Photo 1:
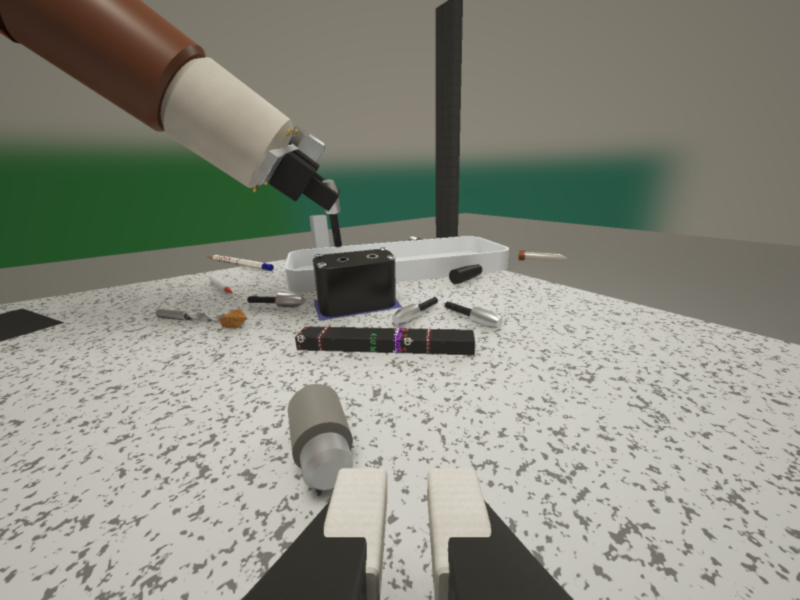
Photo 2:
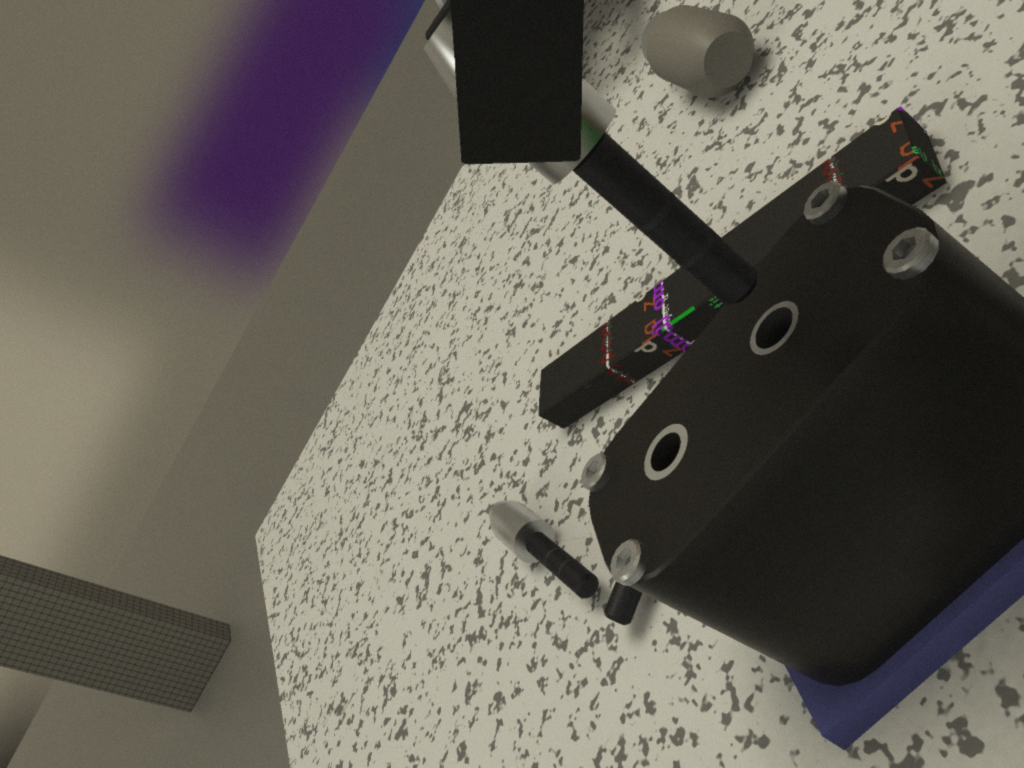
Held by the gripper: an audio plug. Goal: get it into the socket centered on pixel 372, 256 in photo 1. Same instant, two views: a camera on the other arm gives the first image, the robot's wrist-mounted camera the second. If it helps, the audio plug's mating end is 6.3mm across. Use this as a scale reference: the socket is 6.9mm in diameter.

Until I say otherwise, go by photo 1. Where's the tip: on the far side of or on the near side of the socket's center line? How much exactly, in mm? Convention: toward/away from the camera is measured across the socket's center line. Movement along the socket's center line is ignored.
near side, 1.2 mm
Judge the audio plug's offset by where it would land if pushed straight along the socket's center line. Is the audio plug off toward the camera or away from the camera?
toward the camera
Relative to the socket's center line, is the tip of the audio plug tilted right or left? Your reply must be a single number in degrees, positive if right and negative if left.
+4
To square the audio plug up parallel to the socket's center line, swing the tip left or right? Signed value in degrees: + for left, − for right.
+4
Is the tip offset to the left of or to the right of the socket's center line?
left
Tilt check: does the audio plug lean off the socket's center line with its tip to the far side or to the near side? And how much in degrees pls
far side, 8°
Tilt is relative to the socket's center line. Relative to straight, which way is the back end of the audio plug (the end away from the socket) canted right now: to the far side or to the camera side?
Camera side
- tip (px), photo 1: (338, 246)
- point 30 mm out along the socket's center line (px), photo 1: (371, 221)
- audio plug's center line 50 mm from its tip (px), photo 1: (328, 185)
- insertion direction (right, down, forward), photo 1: [-0.01, 0.89, 0.45]
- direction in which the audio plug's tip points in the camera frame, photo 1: [0.03, 0.82, 0.57]
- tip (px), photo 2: (744, 290)
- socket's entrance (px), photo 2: (665, 451)
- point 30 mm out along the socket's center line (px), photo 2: (511, 360)
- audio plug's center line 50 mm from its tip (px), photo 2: (462, 38)
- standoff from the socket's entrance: 10.2 mm
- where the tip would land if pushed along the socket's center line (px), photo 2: (795, 327)
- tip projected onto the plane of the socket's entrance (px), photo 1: (339, 258)
